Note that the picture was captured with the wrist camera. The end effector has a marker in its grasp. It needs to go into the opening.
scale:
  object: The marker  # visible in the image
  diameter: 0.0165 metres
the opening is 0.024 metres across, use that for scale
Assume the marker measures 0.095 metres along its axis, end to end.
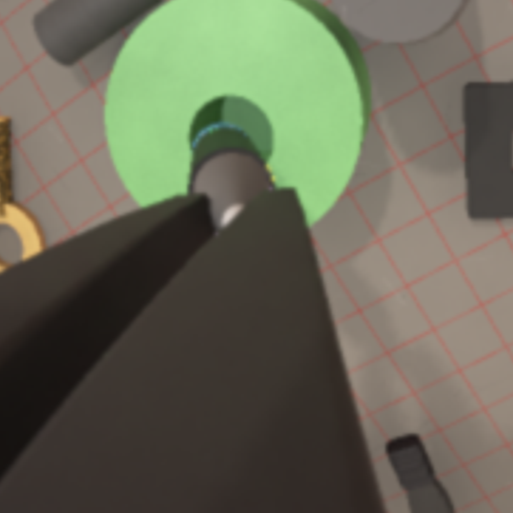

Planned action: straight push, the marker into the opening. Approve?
No. Tilt the marker's tail end 16 degrees to the left and 5 degrees toward the bottom of the picture, pivoting on its leading end. Then guide it straight in.
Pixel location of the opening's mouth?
(230, 139)
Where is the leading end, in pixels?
(223, 155)
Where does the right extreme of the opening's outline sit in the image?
(274, 137)
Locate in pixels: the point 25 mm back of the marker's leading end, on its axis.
(226, 168)
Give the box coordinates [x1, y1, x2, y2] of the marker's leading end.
[195, 127, 250, 183]
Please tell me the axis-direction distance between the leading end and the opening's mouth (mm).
10.4 mm
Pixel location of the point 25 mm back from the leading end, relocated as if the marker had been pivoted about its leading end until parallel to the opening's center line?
(196, 180)
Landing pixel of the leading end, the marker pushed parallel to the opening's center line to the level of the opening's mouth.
(232, 146)
